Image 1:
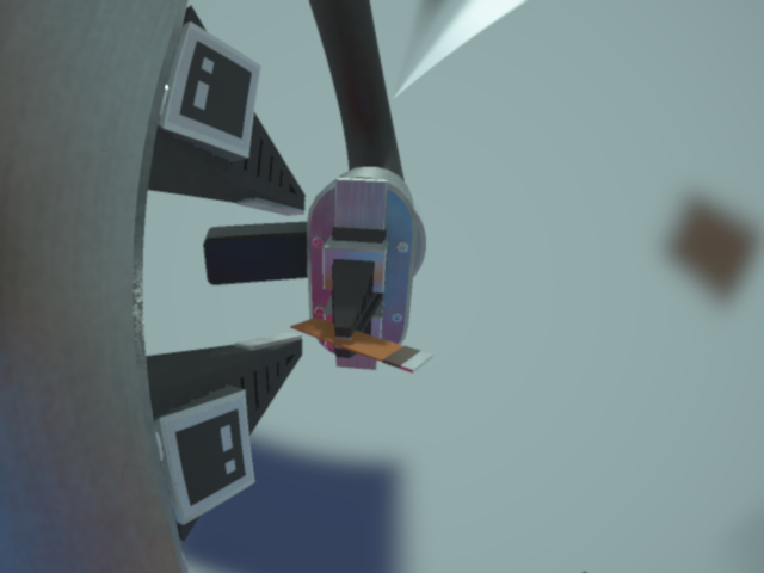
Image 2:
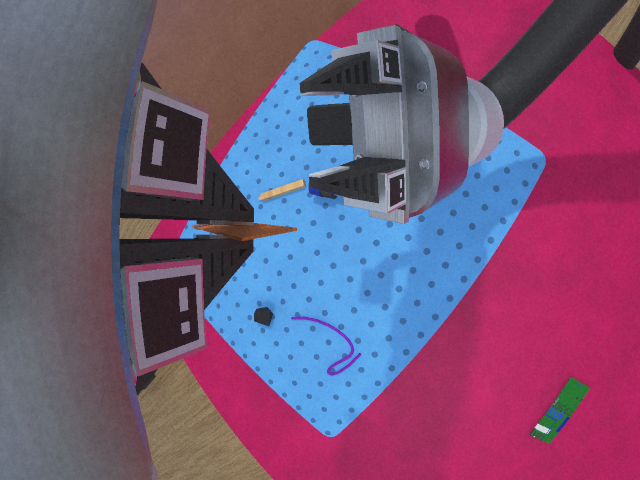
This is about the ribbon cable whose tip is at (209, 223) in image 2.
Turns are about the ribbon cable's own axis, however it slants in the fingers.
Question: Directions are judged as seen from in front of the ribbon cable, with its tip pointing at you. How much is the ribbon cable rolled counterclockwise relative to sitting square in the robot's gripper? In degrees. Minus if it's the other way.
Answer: -10
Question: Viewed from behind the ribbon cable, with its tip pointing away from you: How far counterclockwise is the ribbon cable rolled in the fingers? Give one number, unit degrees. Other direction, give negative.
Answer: 10
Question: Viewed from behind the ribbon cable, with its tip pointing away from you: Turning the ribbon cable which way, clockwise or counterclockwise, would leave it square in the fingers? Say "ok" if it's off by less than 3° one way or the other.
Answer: Clockwise
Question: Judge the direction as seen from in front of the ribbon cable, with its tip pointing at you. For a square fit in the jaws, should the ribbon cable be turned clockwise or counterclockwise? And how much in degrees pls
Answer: Counterclockwise, 10°
